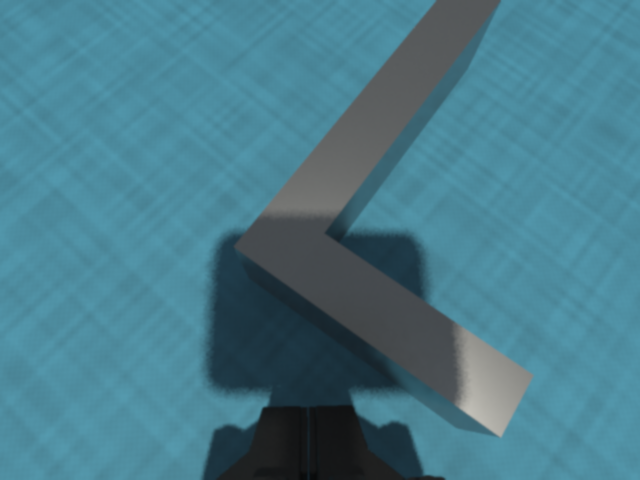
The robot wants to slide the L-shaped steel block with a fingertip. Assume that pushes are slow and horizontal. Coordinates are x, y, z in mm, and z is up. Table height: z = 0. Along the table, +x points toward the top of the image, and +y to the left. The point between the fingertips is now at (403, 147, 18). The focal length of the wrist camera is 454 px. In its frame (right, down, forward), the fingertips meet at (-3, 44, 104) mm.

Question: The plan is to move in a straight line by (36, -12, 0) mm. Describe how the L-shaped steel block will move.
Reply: It slides along with almost no turn.

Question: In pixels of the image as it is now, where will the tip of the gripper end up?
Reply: (354, 278)

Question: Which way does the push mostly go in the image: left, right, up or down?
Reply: up

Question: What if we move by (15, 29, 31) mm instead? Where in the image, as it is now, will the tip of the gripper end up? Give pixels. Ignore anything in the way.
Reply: (144, 348)

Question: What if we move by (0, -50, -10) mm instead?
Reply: (506, 427)

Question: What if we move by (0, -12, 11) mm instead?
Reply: (364, 434)
